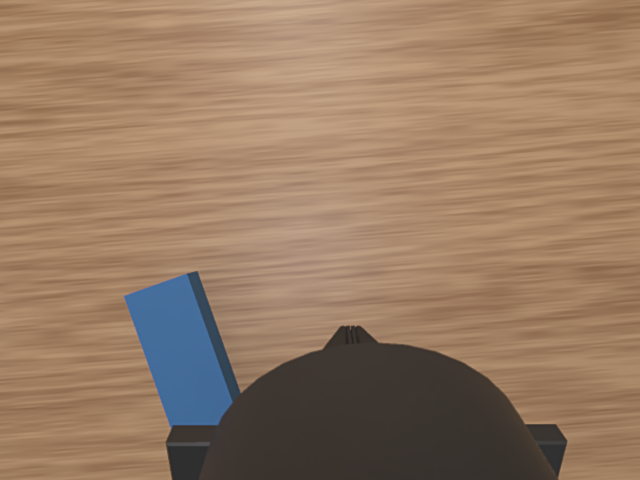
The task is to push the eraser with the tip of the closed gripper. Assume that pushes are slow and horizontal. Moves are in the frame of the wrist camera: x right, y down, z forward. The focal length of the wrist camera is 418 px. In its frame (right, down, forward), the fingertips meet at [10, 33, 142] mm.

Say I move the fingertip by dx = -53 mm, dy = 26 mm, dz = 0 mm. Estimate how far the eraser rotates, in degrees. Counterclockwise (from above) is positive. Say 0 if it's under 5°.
-36

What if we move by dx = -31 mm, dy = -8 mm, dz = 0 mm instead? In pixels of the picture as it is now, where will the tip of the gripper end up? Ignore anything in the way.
[259, 311]

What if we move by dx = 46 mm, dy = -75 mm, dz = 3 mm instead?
[483, 118]

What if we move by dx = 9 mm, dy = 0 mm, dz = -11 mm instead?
[381, 343]
